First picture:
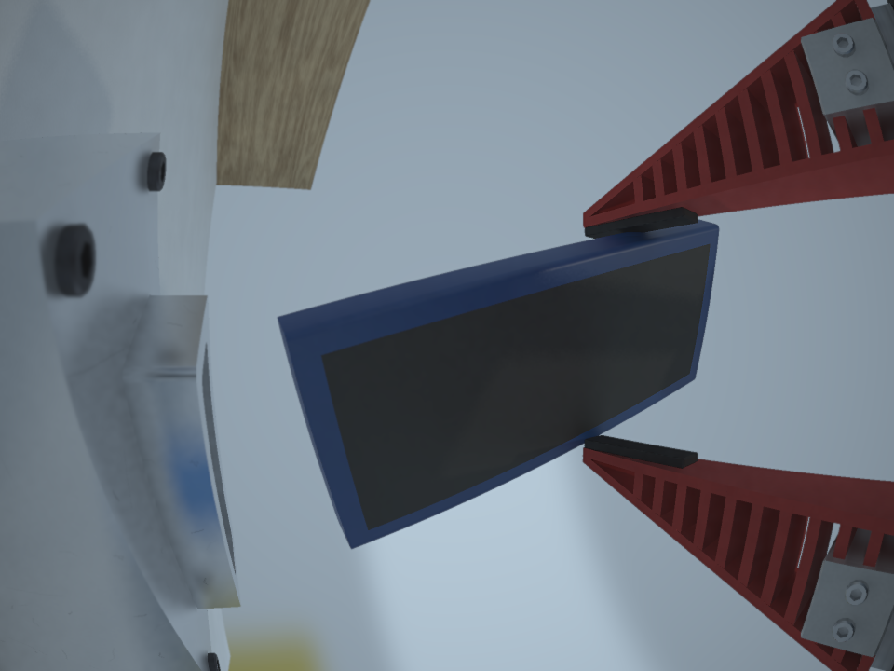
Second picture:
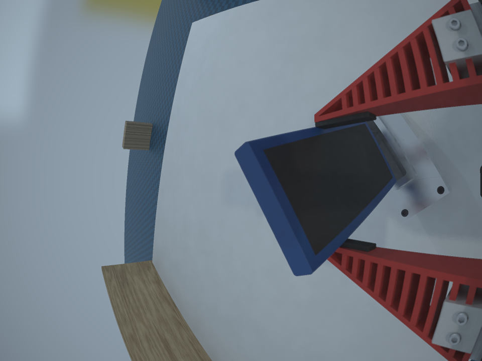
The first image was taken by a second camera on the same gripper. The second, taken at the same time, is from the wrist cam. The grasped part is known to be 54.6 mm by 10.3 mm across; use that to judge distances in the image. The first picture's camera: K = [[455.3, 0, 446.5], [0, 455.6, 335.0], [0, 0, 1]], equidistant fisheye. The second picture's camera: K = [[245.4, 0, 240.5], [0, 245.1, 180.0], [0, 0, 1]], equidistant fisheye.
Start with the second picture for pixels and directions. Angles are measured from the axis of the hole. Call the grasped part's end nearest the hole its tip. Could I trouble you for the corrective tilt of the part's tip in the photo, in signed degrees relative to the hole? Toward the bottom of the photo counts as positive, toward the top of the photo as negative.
+14.1°

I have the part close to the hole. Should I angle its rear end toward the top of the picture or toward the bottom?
Top

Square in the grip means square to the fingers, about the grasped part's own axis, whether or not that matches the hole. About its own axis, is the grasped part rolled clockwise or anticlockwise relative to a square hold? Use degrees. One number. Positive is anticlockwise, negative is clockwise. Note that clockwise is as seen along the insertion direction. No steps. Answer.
22.4

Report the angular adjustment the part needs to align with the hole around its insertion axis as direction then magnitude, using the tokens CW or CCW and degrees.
CCW 9.5

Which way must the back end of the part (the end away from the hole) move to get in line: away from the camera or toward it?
Away from the camera

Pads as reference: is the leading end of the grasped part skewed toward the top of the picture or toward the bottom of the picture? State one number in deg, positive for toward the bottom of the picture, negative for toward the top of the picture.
-15.9

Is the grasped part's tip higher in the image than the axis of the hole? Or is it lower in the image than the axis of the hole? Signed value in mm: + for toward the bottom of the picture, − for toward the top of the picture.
4.7

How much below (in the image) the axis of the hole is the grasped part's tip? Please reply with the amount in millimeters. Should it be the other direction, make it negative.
4.7
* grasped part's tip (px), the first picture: [315, 450]
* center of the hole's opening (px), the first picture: [218, 479]
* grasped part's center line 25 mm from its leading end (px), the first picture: [428, 410]
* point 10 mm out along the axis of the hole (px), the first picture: [268, 477]
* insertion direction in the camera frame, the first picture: [-0.90, 0.00, -0.43]
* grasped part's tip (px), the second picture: [375, 152]
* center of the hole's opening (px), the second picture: [383, 148]
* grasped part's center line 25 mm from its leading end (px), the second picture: [365, 158]
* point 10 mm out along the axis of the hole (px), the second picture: [380, 147]
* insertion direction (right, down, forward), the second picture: [0.78, 0.00, 0.62]
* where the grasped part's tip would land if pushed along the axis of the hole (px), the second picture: [383, 154]
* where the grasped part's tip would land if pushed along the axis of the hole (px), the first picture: [216, 454]
